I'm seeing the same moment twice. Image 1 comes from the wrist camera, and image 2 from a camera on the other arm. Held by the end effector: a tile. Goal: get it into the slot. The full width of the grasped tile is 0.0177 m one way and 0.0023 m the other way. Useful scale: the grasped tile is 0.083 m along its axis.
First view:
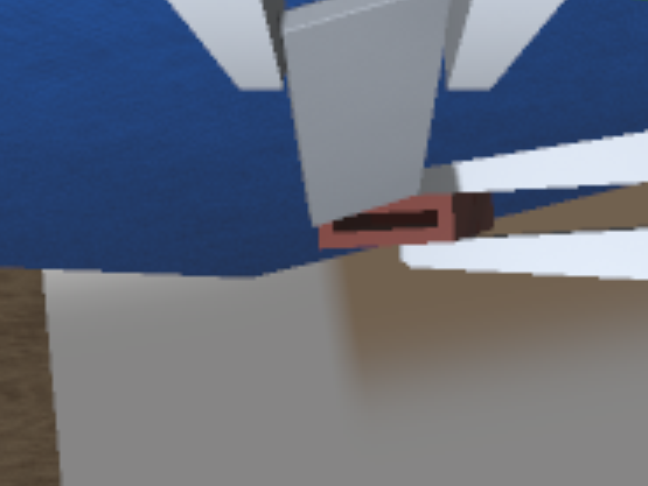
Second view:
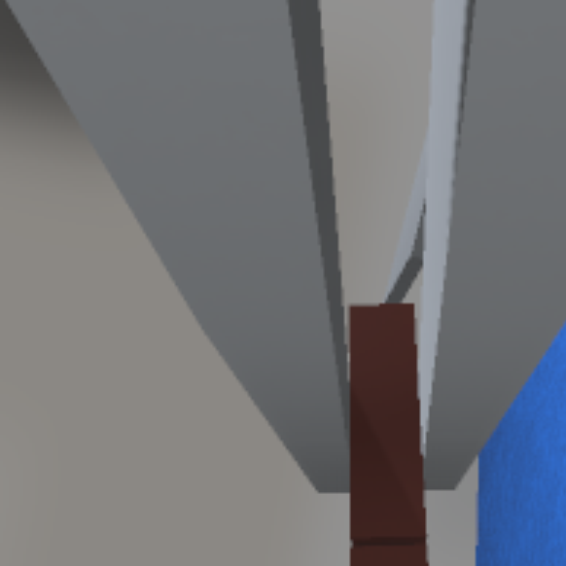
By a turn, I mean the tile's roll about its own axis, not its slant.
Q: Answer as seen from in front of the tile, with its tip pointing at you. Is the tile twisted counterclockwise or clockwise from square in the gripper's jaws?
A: clockwise
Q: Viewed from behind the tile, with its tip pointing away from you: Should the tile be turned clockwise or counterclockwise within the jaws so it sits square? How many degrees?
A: clockwise, 18°
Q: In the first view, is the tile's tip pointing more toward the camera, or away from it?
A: away
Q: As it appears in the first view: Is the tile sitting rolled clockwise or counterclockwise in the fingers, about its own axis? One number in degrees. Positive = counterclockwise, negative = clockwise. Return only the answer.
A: 18
